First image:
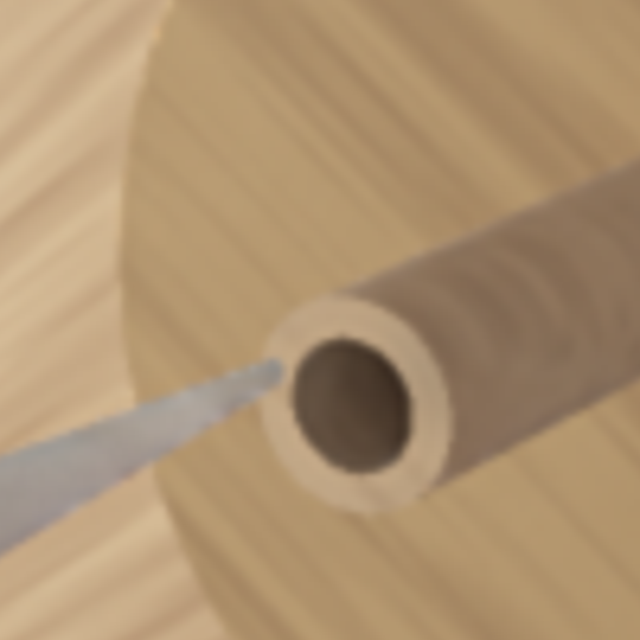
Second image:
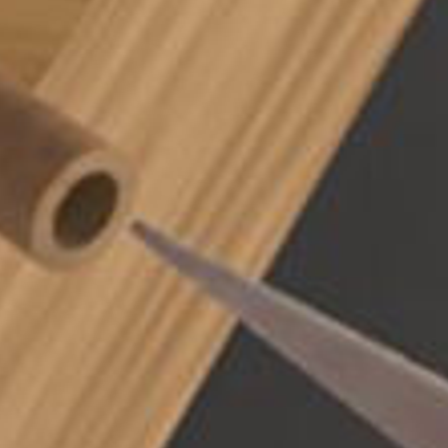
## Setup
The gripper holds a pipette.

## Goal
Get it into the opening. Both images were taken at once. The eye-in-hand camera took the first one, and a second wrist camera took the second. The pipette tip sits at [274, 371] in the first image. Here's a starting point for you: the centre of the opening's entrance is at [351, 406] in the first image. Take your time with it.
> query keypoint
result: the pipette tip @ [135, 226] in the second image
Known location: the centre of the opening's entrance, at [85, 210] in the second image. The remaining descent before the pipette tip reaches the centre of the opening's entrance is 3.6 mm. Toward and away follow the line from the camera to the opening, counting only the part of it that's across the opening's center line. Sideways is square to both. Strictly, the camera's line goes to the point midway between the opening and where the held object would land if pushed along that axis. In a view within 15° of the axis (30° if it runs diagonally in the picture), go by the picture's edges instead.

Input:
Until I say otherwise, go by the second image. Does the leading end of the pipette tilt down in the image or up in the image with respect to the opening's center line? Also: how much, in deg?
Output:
1° down
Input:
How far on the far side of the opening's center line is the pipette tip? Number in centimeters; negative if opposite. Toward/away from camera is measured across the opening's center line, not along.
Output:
0.43
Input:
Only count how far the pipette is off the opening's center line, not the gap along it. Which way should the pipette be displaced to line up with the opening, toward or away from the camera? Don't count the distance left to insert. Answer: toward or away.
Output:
toward
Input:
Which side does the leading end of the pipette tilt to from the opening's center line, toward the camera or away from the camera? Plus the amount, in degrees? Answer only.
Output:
1° away
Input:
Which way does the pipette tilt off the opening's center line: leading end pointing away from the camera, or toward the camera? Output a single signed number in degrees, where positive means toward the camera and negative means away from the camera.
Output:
-1
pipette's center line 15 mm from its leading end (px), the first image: [129, 441]
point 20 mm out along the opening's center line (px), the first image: [163, 498]
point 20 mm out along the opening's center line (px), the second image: [214, 299]
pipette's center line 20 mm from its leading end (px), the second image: [267, 312]
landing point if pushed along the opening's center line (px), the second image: [113, 211]
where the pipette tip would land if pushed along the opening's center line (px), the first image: [307, 356]
